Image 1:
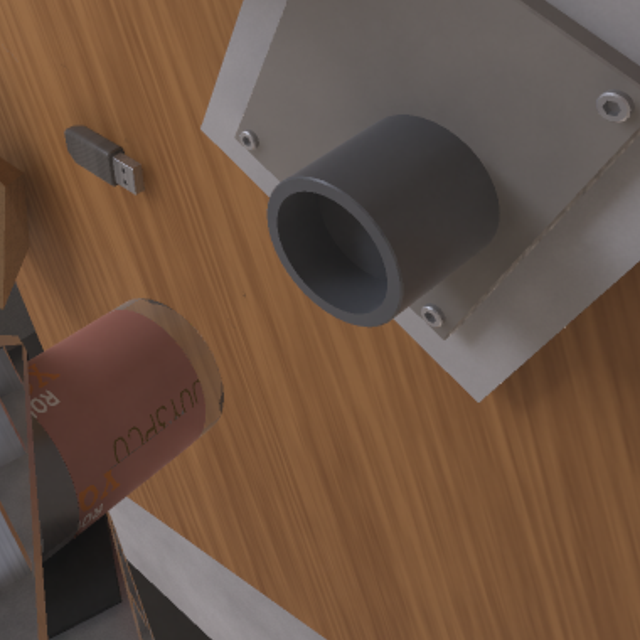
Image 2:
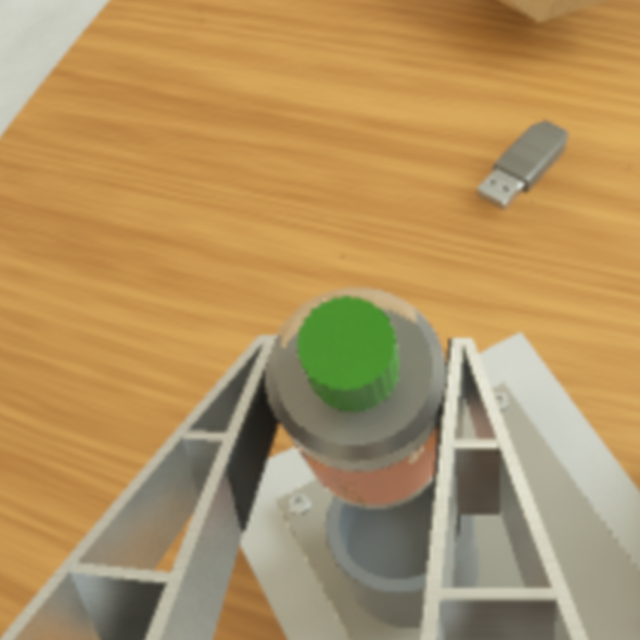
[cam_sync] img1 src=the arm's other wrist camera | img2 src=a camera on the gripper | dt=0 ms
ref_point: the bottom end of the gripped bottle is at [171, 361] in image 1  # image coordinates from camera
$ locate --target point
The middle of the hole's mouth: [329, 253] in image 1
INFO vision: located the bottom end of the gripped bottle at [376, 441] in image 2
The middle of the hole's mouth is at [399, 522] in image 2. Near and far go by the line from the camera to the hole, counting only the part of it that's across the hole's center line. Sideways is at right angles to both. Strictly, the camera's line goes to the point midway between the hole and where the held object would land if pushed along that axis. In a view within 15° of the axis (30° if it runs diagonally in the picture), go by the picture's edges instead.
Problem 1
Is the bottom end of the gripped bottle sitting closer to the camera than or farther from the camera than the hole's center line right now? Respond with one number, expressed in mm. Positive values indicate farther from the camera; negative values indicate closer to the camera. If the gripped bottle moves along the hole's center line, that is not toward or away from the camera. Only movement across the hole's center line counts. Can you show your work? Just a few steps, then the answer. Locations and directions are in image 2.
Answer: Image 2: leading end at [376, 441], hole at [399, 522]
Image 1: leading end at [171, 361], hole at [329, 253]
Let g be the gap along the axis, d the offset away from image 2's camera, and s the offset to the right in image 2
s ≈ 0.2 mm
In image 2 it looks 16.7 mm out along the axis: 0.38 g + 0.93 d = 16.7
In image 1 it looks 36.2 mm out along the axis: 0.81 g + 0.58 d + 0.01 s = 36.2
Solving: g = 45.0 mm, d = -0.4 mm
Answer: -0.4
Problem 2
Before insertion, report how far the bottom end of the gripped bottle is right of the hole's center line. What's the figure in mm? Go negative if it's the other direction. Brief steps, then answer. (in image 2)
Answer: Leading end at [376, 441], hole at [399, 522]
Gap along the axis ≈ 44.7 mm
Pushed straight in, it lands at [400, 523]
Its miss has a component of 0.7 px right
Scale that way ≈ 4.18 px/mm
Offset = 0.7 / 4.18 = 0.2 mm
Answer: 0.2
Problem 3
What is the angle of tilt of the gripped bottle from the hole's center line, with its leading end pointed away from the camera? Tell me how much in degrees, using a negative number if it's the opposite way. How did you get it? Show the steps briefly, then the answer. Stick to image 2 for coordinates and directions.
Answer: If it were straight, the gripped bottle would be seen about 27° from end-on
It's seen about 14° from end-on
Its back end leans 27 - 14 = 13° closer to the camera, so its leading end points farther from the camera
Answer: 13
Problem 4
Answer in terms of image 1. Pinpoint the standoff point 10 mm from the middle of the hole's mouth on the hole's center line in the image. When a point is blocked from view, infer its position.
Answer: [296, 275]
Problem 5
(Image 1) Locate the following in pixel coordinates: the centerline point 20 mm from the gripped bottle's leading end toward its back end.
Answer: [98, 412]
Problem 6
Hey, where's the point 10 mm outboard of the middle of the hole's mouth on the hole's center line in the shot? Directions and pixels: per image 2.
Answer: [394, 506]
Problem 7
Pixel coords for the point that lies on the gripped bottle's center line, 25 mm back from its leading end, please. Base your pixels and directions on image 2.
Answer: [365, 408]
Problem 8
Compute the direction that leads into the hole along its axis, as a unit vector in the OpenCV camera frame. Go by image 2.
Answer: [0.00, 0.64, 0.77]
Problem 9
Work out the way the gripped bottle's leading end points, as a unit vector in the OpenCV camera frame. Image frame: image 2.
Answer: [-0.07, 0.45, 0.89]
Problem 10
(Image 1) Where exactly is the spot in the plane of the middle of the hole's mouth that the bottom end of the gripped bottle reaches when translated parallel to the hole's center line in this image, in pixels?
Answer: [329, 251]
